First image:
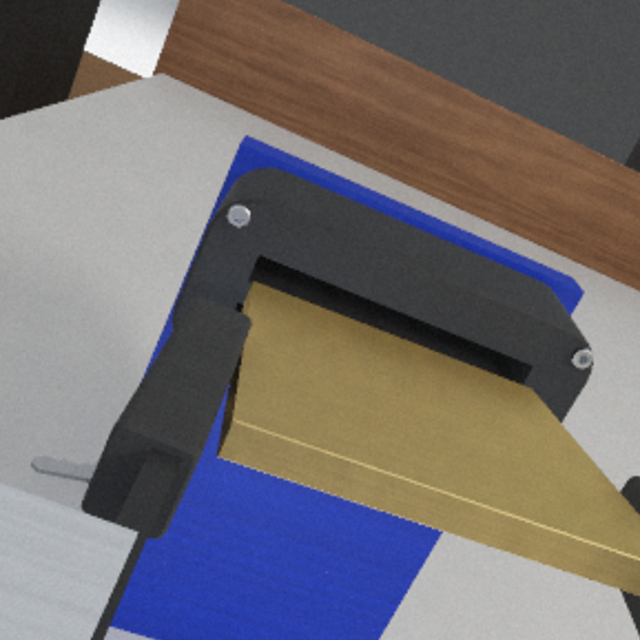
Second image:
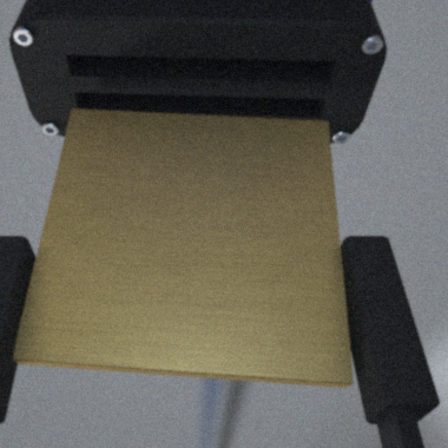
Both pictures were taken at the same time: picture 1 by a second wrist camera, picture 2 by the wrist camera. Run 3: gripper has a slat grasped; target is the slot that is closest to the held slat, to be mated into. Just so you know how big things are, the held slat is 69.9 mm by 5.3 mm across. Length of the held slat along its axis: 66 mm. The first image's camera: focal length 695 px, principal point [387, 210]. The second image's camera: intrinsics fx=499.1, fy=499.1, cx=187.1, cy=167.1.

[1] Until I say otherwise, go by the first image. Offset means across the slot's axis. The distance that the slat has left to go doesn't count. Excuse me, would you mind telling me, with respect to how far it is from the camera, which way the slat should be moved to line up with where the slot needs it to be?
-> Nearer the camera
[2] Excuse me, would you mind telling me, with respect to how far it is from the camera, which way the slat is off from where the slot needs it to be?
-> Too far from the camera
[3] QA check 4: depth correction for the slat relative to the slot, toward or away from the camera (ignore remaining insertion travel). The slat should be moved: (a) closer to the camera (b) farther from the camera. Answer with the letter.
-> a
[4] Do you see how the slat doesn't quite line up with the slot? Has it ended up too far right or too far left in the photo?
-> It's ended up too far left.
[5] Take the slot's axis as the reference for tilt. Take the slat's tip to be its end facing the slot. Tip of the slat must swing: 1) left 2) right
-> 2
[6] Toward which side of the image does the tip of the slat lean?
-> Left
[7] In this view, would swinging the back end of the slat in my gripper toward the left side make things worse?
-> No
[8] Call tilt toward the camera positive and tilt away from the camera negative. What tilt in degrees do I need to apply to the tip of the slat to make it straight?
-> +7°
